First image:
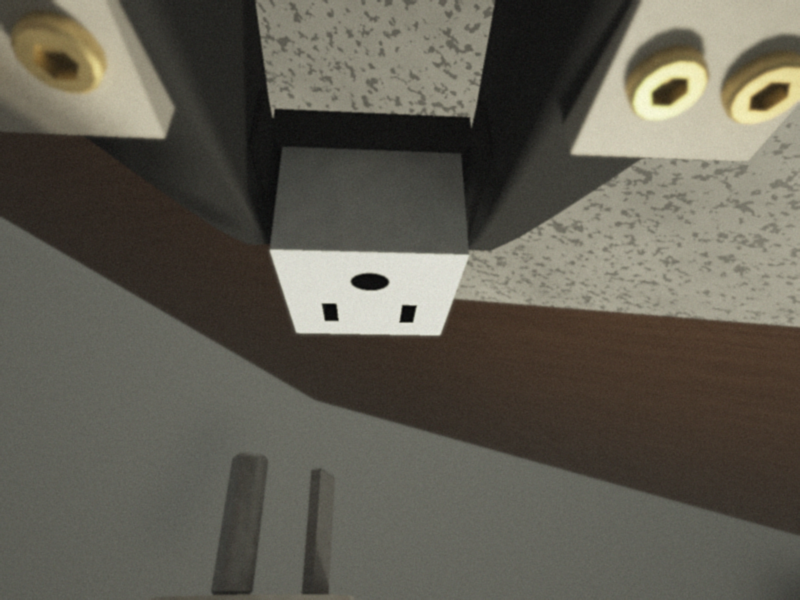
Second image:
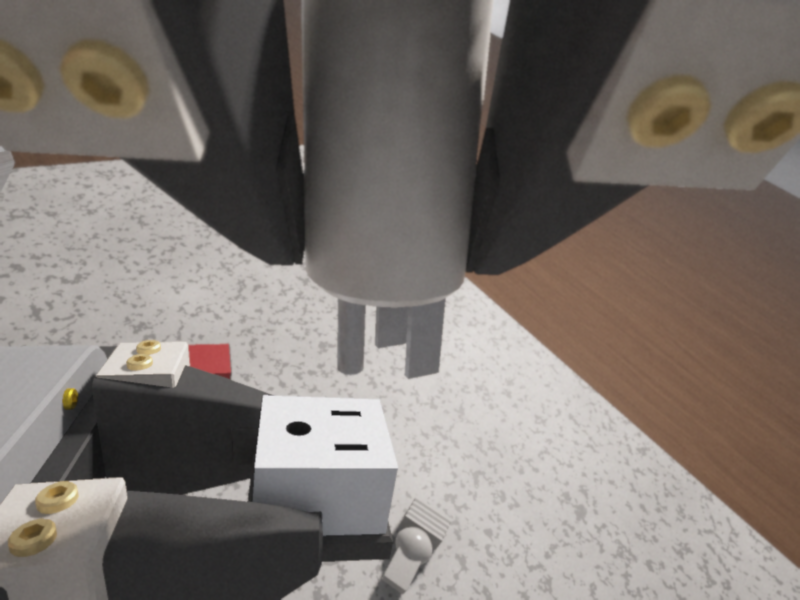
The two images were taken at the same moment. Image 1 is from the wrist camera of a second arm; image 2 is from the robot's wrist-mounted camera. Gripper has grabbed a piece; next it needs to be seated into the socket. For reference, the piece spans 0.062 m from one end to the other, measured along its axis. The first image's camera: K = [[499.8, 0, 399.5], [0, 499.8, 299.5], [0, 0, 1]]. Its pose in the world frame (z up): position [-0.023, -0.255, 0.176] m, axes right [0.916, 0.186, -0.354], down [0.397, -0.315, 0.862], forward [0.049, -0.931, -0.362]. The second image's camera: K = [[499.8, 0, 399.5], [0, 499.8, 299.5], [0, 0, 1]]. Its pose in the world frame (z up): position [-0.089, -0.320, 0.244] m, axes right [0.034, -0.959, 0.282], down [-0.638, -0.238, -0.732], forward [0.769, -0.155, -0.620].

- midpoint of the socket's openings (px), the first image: (369,299)
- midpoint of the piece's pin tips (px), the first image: (269,466)
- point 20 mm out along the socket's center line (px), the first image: (366,430)
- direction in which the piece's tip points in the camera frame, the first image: [-0.01, -0.85, 0.53]
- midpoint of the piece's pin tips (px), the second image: (380,364)
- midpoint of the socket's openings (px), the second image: (325,428)
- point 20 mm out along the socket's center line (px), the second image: (335,347)
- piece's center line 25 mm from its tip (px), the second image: (386,230)
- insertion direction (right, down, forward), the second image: [-0.16, 0.93, 0.33]
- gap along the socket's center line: 23.9 mm
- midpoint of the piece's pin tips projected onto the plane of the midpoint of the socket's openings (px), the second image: (363,471)
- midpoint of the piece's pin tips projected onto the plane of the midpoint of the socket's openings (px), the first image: (285,315)
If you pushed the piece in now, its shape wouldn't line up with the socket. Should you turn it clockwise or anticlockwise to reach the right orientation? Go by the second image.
Turn it clockwise.
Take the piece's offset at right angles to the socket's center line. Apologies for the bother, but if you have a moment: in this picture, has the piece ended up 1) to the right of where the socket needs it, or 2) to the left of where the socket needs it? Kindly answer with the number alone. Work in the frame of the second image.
1
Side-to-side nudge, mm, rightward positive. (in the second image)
-9.0 mm
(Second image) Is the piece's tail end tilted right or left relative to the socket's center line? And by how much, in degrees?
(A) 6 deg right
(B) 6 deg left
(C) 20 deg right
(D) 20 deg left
B
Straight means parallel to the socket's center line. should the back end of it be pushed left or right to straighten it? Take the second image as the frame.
right
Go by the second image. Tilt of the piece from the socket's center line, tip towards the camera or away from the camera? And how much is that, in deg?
1 deg away
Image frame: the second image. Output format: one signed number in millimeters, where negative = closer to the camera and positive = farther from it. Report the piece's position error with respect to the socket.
-12.6
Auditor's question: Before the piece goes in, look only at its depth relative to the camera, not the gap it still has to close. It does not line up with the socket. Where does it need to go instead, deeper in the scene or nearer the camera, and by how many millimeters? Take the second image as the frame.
Deeper in the scene, 12.6 mm
